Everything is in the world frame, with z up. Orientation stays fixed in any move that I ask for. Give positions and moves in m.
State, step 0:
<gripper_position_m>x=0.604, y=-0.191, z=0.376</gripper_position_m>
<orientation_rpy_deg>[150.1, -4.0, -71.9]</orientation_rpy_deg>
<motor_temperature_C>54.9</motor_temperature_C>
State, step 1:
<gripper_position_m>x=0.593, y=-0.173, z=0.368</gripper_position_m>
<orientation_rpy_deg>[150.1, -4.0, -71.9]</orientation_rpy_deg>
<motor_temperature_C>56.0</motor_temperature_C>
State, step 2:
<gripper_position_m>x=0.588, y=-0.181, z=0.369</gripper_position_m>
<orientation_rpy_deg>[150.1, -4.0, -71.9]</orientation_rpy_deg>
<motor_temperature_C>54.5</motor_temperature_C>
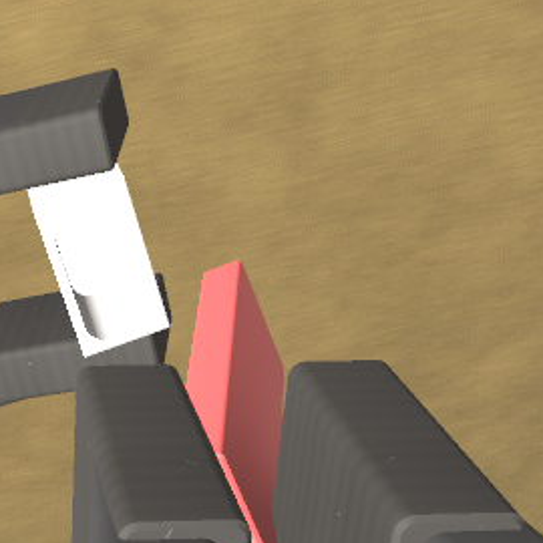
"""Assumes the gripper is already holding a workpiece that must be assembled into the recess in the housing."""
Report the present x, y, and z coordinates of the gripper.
x=0.588, y=-0.181, z=0.369
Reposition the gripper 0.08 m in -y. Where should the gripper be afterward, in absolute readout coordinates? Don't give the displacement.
x=0.588, y=-0.261, z=0.369
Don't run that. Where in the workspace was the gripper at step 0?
x=0.604, y=-0.191, z=0.376
